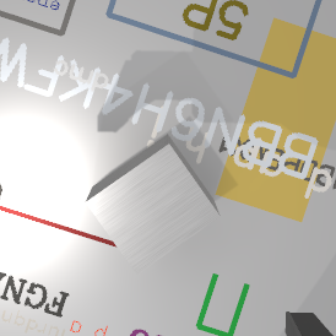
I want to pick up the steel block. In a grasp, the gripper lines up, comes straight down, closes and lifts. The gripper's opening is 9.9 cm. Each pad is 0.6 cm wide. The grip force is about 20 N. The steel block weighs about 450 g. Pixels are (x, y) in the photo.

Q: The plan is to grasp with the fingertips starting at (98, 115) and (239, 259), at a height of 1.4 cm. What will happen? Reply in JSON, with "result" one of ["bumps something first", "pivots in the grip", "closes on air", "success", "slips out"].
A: {"result": "success"}
